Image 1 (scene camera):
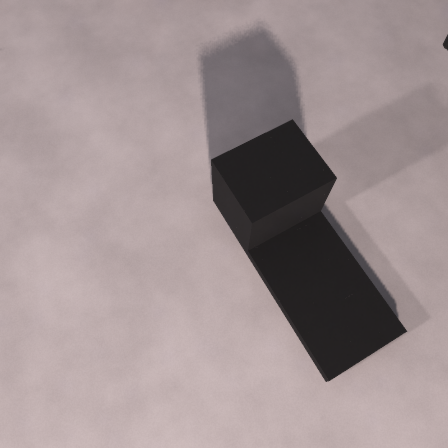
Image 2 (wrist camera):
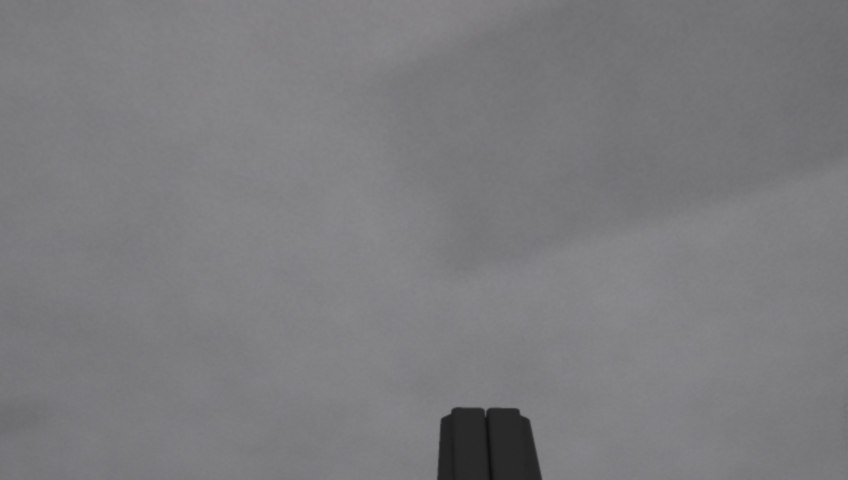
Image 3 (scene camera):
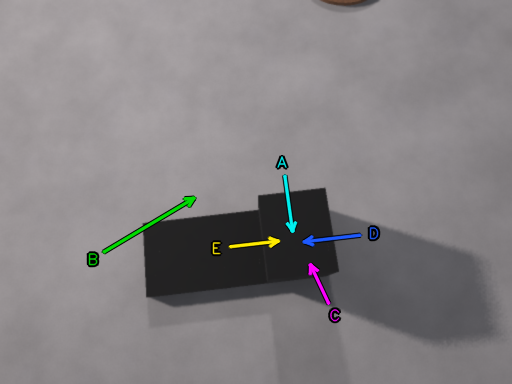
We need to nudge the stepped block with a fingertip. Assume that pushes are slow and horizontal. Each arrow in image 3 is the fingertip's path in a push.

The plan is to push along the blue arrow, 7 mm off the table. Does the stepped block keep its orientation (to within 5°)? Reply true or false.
true

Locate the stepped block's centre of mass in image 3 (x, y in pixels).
[270, 242]
